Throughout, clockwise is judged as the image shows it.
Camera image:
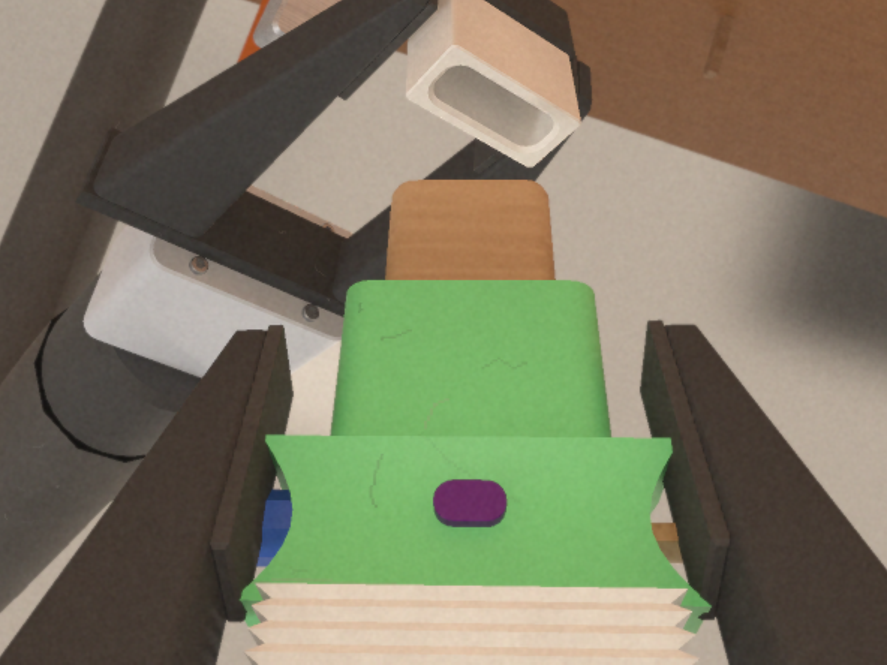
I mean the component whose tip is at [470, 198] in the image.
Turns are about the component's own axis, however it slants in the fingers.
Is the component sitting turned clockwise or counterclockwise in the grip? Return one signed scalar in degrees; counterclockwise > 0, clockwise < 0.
0
